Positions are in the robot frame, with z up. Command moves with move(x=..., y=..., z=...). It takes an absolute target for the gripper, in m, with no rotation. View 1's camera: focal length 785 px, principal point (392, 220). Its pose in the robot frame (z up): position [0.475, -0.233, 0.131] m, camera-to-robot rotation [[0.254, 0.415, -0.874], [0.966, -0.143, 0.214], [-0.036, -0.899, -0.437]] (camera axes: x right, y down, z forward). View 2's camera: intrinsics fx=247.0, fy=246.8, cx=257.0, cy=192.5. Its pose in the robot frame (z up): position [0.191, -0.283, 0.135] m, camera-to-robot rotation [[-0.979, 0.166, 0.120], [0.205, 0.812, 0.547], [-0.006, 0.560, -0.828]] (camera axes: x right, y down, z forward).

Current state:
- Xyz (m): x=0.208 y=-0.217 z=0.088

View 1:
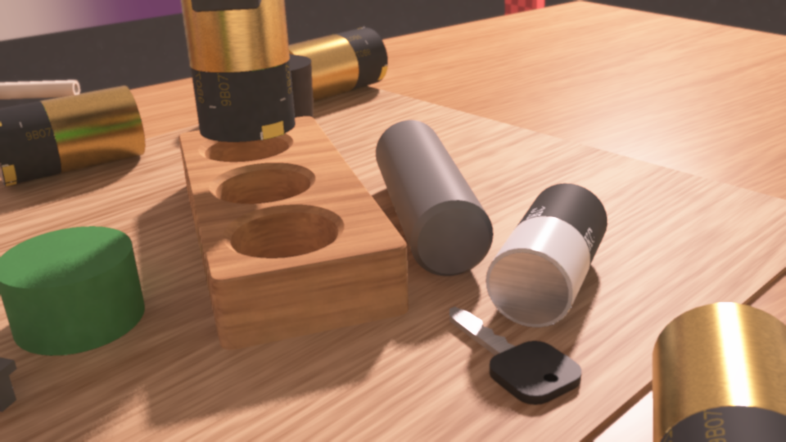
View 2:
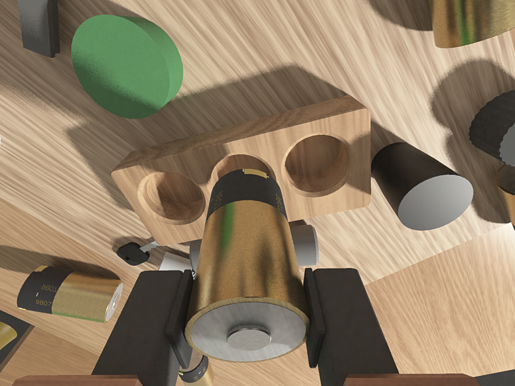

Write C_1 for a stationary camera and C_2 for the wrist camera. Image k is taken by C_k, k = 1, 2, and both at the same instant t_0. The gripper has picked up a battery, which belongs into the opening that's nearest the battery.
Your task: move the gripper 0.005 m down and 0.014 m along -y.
move(x=0.208, y=-0.231, z=0.083)
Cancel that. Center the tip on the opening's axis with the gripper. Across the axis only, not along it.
move(x=0.212, y=-0.214, z=0.088)
